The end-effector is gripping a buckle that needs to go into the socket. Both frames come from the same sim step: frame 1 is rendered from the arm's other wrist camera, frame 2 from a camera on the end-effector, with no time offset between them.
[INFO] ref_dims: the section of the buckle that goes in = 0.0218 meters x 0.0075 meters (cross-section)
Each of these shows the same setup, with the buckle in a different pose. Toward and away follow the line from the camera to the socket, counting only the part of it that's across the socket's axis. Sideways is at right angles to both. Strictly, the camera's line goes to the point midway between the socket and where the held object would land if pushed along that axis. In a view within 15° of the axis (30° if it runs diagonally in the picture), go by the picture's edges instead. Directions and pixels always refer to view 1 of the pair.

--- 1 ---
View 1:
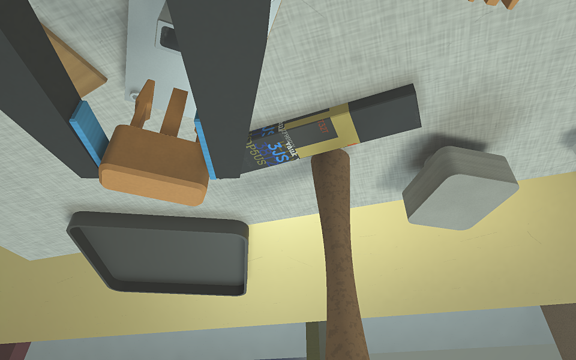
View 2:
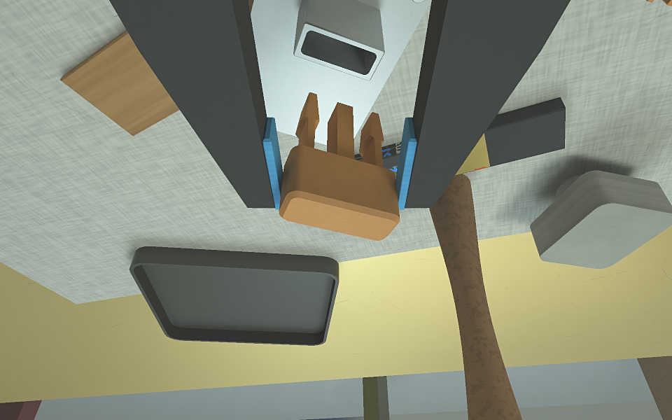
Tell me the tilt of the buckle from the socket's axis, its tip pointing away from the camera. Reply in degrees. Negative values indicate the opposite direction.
0

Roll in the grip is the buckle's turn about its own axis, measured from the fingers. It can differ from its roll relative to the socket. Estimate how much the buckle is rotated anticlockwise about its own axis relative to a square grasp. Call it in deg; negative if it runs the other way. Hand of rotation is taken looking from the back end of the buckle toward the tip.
-21

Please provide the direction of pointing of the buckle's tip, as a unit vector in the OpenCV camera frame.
[0.00, -0.78, 0.62]

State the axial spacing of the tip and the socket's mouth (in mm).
28 mm

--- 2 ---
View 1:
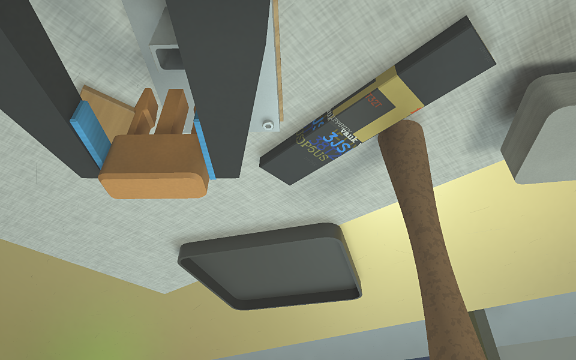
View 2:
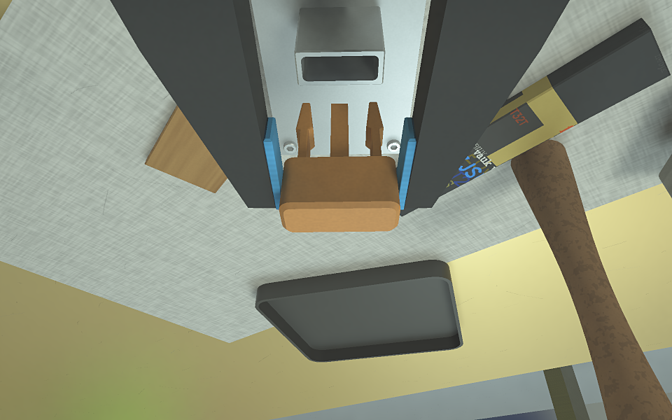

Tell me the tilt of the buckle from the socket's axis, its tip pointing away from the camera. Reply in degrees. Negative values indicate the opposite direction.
0

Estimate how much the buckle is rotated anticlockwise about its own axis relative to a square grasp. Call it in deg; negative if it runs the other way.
+1

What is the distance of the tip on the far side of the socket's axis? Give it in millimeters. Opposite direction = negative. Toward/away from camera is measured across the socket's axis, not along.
0

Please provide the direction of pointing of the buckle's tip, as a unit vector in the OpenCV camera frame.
[0.00, -0.78, 0.62]

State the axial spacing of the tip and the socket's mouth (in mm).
20 mm

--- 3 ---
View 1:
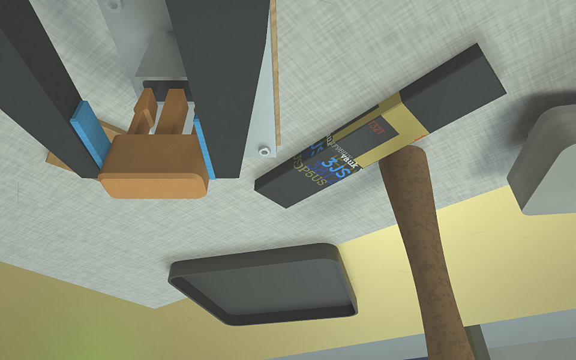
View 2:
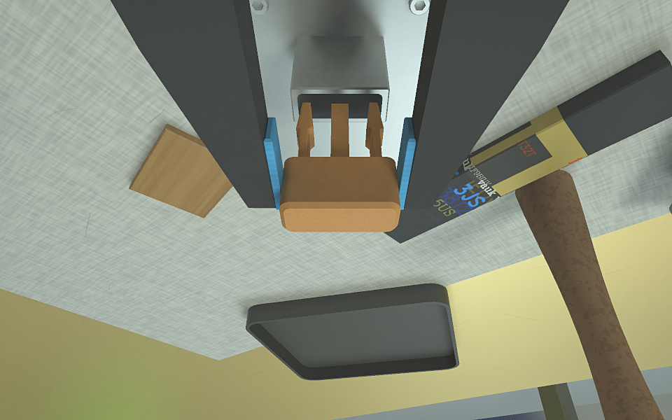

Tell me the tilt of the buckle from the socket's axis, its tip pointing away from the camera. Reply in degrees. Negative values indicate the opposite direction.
0

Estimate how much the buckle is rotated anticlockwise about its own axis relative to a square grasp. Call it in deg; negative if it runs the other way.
0

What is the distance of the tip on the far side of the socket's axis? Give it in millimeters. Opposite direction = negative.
0

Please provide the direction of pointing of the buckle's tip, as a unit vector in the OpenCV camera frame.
[0.00, -0.78, 0.62]

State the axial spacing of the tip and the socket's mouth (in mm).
3 mm

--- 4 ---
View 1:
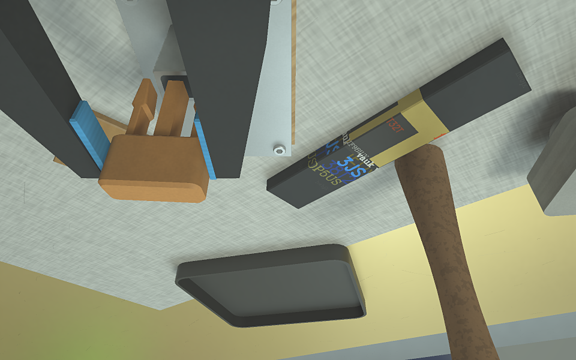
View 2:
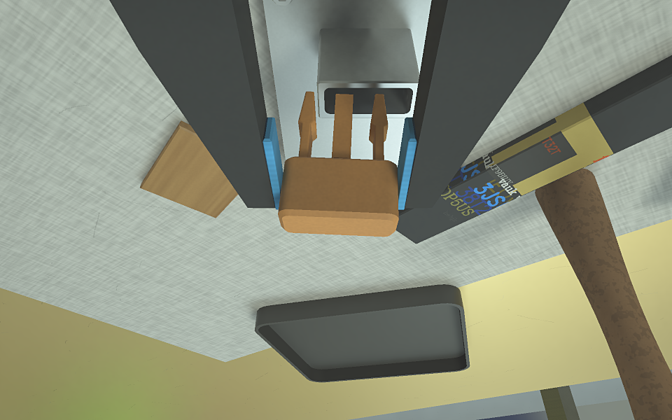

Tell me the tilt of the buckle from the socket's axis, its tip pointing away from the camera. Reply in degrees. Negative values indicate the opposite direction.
-10

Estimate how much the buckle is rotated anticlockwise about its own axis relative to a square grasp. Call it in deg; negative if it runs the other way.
0

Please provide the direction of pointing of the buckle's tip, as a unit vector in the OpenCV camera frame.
[0.05, -0.88, 0.48]

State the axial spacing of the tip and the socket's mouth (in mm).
1 mm

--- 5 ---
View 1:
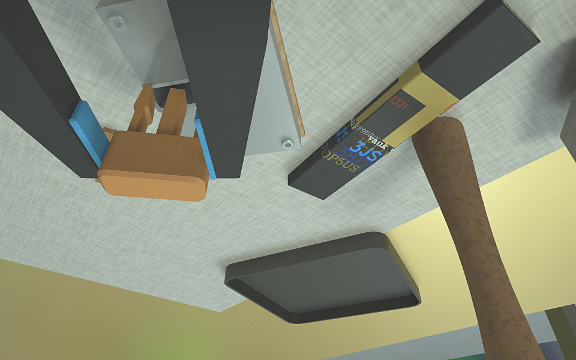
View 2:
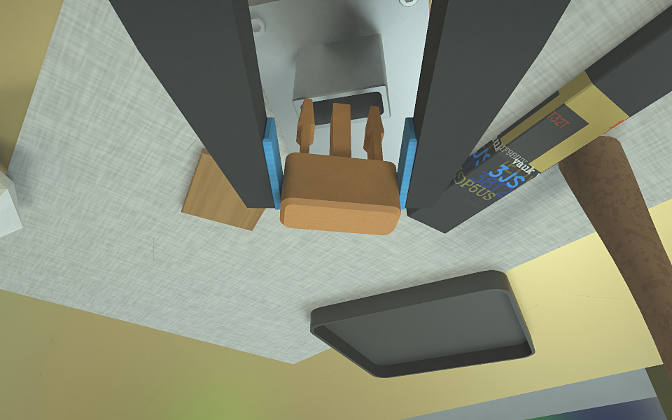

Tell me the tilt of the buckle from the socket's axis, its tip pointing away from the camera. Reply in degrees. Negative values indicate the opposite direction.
0

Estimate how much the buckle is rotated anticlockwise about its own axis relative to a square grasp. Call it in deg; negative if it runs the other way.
-8

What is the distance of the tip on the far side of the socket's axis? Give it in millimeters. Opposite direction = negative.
-2

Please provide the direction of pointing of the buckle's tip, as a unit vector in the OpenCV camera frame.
[0.00, -0.79, 0.62]

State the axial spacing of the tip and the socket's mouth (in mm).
5 mm
